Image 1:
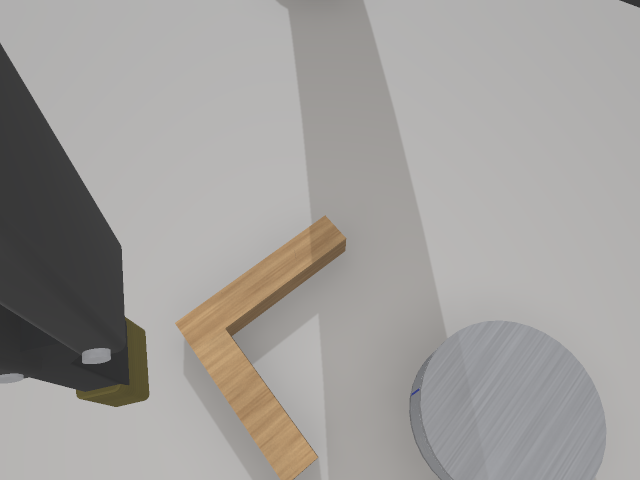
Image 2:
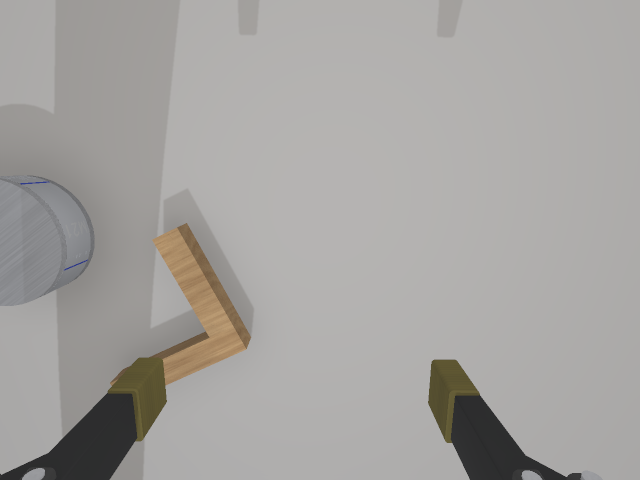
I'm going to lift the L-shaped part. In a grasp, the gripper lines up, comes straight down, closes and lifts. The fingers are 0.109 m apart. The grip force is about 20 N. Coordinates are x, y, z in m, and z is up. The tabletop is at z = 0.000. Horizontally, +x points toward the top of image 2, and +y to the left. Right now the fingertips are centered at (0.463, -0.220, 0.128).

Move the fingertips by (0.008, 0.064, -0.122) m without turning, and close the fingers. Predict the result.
It's held firmly, and lifts cleanly.

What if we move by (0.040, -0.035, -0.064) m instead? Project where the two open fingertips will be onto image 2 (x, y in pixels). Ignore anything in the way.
(268, 249) and (461, 251)

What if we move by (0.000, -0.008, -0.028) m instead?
(205, 346) and (427, 347)

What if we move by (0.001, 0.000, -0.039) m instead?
(196, 335) and (407, 336)

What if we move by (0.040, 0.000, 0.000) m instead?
(156, 288) and (435, 290)

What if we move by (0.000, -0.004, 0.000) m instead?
(176, 380) and (439, 382)

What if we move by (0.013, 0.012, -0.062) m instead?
(187, 296) and (377, 297)

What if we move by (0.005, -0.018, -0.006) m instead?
(211, 362) and (466, 363)

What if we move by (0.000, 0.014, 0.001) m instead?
(128, 382) and (395, 384)
